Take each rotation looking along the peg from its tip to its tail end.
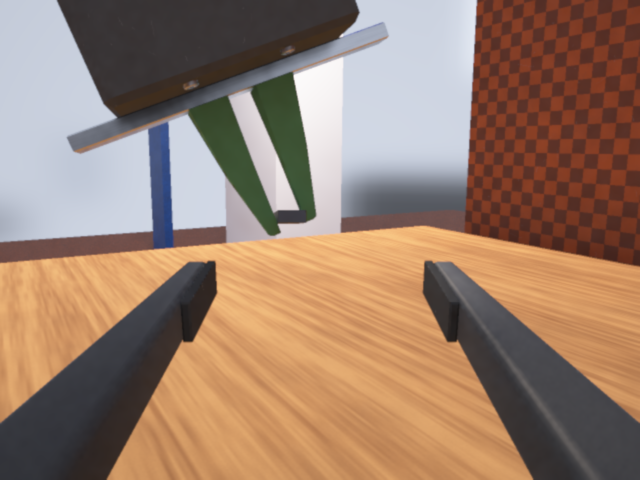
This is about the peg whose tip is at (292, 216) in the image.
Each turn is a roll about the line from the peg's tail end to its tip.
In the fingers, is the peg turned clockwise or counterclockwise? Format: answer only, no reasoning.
clockwise
